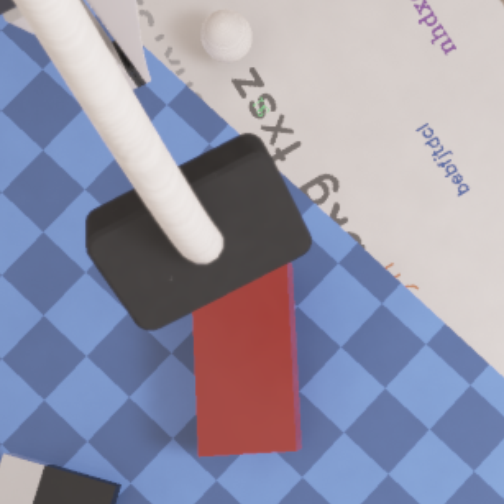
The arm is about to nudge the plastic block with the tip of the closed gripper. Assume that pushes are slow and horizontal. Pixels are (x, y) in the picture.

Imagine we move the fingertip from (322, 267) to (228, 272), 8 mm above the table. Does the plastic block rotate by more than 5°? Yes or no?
Yes
